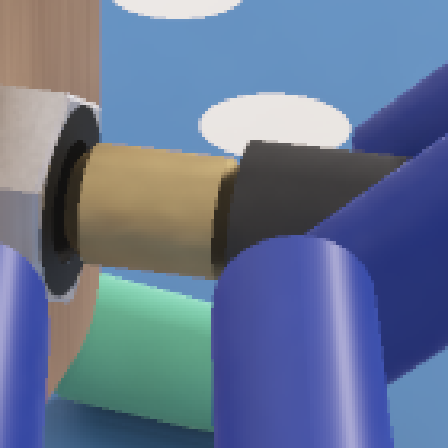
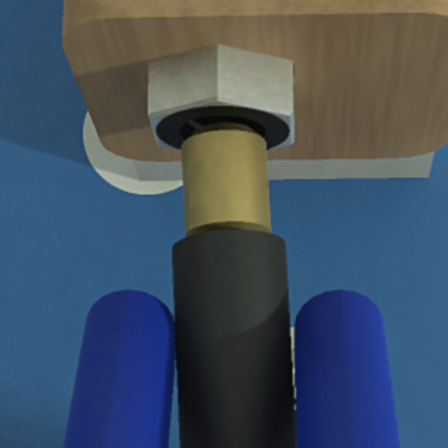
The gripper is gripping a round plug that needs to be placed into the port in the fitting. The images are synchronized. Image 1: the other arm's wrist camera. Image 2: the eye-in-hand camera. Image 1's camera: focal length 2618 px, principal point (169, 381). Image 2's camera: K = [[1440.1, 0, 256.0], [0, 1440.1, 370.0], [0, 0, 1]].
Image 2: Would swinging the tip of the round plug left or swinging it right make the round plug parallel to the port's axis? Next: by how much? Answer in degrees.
2.9° right

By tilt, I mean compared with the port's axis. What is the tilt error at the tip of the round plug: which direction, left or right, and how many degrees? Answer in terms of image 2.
Left, 2.9°
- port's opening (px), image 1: (71, 201)
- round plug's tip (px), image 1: (75, 201)
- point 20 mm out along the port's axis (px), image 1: (309, 235)
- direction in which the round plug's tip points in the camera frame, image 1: [-0.97, -0.13, 0.19]
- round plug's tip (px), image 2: (223, 134)
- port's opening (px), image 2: (222, 131)
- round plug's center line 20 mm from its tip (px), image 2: (231, 296)
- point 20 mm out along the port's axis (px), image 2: (222, 294)
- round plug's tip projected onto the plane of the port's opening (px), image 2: (223, 131)
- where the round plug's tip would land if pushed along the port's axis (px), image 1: (71, 200)

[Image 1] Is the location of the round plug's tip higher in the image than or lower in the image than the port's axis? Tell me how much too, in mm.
0.1 mm higher

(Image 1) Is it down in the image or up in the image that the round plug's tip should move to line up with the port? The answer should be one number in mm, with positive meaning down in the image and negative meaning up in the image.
0.1
